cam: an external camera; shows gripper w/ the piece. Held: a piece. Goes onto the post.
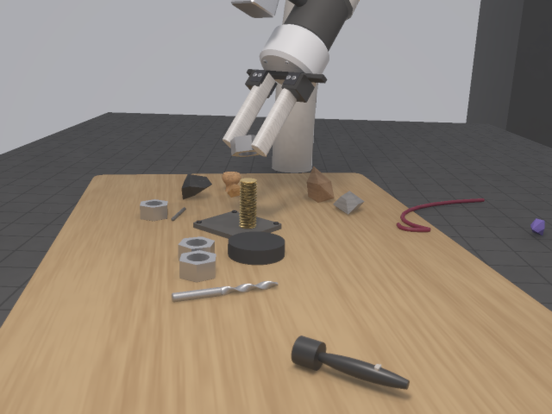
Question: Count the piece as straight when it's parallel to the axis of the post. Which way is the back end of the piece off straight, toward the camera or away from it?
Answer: Away from the camera, by 22°.
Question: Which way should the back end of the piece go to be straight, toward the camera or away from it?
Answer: Toward the camera, by 22°.
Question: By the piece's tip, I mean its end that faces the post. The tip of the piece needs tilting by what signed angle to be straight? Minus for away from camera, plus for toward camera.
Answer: -22°
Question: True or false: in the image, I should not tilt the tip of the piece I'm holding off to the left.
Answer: False
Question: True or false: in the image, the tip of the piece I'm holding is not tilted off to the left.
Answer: True
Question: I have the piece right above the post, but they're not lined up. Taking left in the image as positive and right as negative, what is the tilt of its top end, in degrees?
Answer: 6°
